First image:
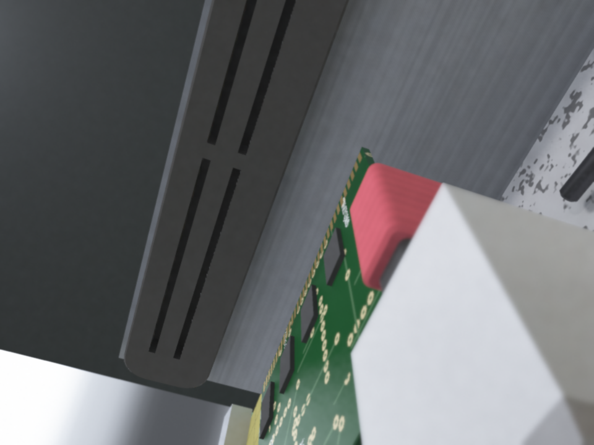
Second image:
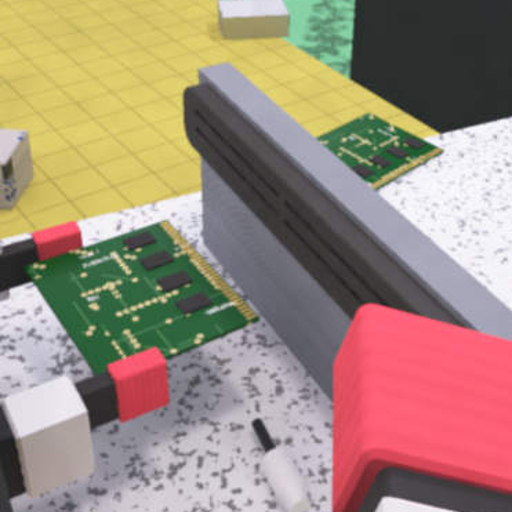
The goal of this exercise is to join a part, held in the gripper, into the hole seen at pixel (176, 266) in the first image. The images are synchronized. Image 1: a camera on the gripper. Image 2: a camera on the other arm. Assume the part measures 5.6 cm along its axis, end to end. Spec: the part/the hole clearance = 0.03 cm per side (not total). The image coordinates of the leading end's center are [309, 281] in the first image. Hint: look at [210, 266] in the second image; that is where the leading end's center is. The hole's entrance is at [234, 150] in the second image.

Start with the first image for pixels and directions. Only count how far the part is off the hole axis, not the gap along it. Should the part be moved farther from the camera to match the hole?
Yes
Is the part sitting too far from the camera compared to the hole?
No
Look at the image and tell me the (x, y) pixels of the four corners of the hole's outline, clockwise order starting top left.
[201, 160], [209, 163], [155, 351], [148, 349]
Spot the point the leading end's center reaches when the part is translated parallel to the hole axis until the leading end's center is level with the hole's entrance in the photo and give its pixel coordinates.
[308, 234]
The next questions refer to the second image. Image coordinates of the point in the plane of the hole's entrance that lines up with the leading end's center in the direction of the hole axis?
[261, 249]
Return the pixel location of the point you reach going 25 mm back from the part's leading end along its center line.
[146, 290]
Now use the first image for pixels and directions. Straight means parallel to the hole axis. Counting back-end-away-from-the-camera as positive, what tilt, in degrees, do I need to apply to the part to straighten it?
4 degrees
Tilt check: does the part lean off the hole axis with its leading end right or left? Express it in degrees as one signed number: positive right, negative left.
-1
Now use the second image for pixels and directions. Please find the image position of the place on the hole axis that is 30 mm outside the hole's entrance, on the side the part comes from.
[158, 170]
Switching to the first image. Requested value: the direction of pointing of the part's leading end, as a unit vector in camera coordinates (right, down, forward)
[-0.01, -0.45, 0.89]
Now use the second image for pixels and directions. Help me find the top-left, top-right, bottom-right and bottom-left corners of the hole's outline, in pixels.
[196, 109], [277, 192], [277, 197], [196, 114]
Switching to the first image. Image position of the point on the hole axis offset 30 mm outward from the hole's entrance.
[147, 343]
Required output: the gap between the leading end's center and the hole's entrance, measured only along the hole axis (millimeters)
21.0
